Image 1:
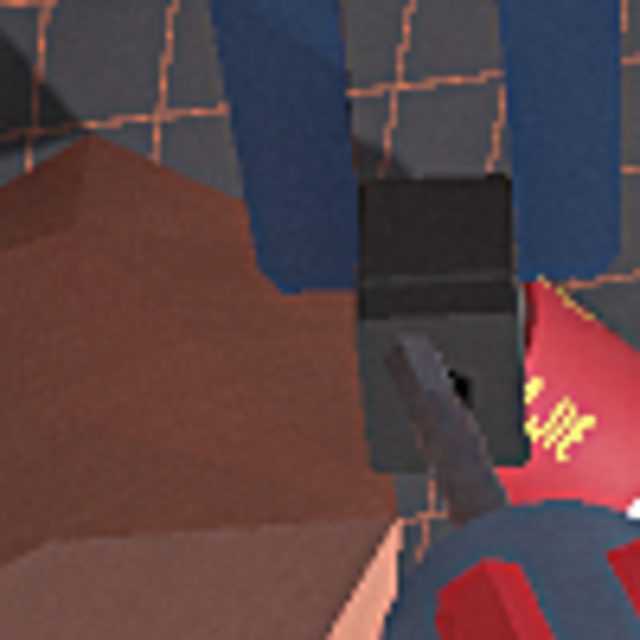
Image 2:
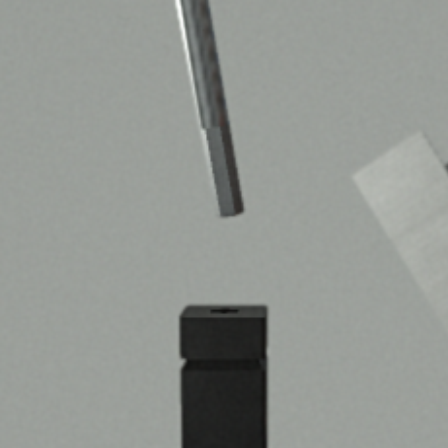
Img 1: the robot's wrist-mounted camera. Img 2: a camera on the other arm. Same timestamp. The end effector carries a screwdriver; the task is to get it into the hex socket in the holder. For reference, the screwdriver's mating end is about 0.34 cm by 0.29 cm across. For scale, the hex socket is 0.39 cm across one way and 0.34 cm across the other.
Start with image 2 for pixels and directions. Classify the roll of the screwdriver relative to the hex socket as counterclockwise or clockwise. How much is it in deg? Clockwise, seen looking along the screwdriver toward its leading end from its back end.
Can't tell exactly from this view: probably between 13° counterclockwise and 44° counterclockwise. A closer look or another angle would help.

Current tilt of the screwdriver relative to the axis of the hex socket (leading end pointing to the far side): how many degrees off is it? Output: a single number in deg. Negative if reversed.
+4

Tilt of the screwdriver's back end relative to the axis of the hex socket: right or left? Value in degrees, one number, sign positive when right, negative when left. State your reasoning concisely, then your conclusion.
Leading end at (230, 214)
20 mm back along its center line: (198, 34)
If it were straight, that would be at (228, 33)
The difference has a component of 29.4 px left
At about 9.1 px/mm, that's 29.4 / 9.1 = 3.2 mm
Its back end leans asin(3.2 / 20) = 9° that way, so its leading end points right
=> -9

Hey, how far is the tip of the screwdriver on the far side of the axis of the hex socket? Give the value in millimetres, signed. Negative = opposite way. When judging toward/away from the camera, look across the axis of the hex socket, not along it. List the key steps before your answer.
Image 2: leading end at (230, 214), hex socket at (224, 311)
Image 1: leading end at (411, 359), hex socket at (443, 394)
Let g be the gap along the axis, d the offset away from image 2's camera, and s the offset to the right in image 2
s ≈ 0.8 mm
In image 2 it looks 11.0 mm out along the axis: 0.99 g + 0.14 d = 11.0
In image 1 it looks -2.0 mm out along the axis: 0.43 g + 0.9 d + 0.12 s = -2.0
Solving: g = 12.3 mm, d = -8.2 mm
=> -8.2
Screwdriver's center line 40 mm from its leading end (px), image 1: (528, 614)
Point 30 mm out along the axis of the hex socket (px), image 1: (447, 618)
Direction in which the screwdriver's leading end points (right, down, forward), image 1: [-0.30, -0.45, 0.84]
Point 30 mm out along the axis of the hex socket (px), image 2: (221, 58)
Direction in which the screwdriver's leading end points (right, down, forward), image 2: [0.16, 0.95, 0.28]
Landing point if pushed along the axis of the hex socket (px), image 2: (231, 321)
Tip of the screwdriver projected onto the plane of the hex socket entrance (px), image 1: (412, 276)

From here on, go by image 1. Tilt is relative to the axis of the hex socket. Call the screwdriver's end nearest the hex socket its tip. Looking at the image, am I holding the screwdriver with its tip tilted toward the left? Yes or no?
Yes

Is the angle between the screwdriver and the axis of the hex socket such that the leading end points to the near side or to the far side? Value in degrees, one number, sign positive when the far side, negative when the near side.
+6

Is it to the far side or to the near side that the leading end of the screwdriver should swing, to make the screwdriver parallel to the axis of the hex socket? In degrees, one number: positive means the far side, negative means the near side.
-6
